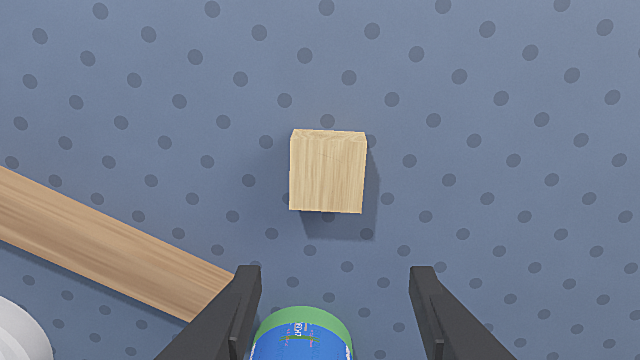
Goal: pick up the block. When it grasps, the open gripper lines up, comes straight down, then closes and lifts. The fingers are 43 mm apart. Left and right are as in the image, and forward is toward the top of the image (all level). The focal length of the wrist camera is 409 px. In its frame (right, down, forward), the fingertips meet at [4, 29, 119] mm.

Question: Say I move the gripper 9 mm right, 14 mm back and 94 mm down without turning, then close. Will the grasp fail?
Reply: Yes

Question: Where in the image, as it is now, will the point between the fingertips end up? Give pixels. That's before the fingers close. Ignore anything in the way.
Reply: [352, 198]

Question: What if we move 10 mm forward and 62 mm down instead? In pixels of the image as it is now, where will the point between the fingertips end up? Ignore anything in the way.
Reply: [334, 174]

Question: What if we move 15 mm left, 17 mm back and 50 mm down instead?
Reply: [299, 245]

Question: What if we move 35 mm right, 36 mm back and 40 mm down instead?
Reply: [418, 299]

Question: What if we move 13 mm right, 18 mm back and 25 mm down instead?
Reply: [371, 281]

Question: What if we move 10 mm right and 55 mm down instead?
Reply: [357, 204]

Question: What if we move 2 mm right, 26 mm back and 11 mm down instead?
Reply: [339, 325]
